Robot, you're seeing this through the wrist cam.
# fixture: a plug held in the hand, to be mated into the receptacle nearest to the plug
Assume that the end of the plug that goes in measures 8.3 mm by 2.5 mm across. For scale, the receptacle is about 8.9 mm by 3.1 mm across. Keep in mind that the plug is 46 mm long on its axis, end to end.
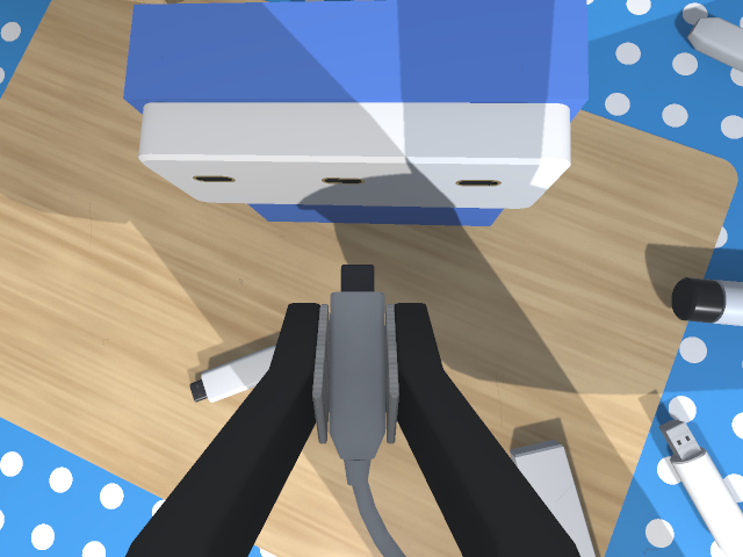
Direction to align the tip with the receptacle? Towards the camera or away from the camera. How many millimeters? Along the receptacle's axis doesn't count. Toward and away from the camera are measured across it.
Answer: 8.6 mm towards

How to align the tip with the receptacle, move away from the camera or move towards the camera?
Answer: towards

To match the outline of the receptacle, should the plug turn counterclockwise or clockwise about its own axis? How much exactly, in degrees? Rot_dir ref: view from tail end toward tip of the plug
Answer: 4.6° counterclockwise

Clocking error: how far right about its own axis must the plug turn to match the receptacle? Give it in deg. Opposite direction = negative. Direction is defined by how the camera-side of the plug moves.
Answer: -4.6
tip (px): (357, 265)
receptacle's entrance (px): (343, 180)
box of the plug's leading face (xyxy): [341, 264, 374, 265]
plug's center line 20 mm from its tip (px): (357, 346)
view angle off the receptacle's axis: 72.0°
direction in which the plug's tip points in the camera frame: [0.00, -0.99, 0.12]
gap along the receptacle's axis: 18.6 mm
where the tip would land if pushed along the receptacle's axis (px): (361, 192)
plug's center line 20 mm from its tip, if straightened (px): (354, 346)
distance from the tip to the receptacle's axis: 9.7 mm
